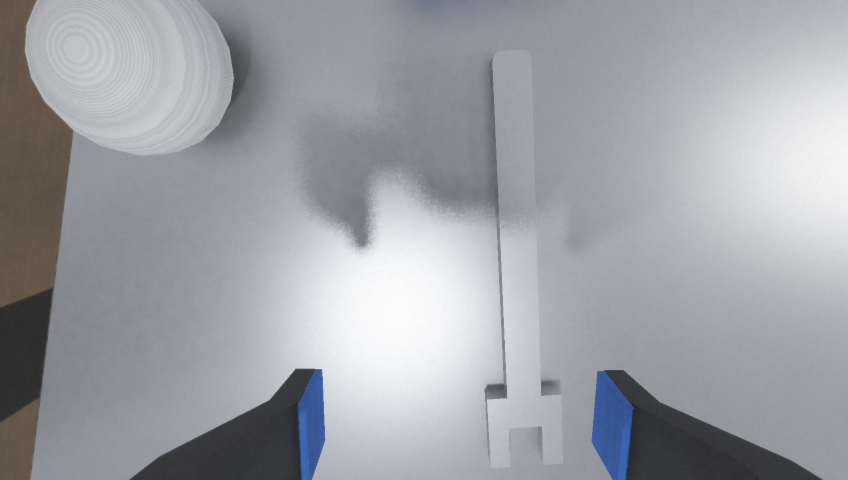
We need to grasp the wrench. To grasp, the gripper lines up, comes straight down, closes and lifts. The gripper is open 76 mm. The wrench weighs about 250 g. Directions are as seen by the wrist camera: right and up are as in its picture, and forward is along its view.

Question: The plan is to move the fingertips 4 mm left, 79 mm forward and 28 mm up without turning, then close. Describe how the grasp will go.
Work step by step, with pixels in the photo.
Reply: Open fingertips: (352, 280) and (521, 281)
Their height above the table: 6 mm
Way in: a finger hits the wrench at (522, 306).
Answer: A finger hits the wrench on the way in.
